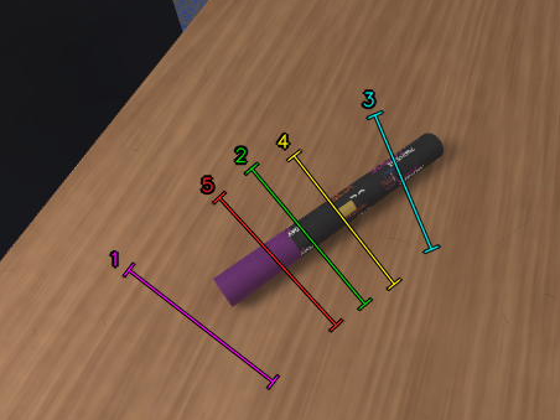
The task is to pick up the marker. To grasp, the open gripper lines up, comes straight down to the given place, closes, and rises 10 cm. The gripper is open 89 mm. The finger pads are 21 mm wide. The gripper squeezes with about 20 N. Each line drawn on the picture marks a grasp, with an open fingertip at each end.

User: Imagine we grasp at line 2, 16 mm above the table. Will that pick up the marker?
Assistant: No
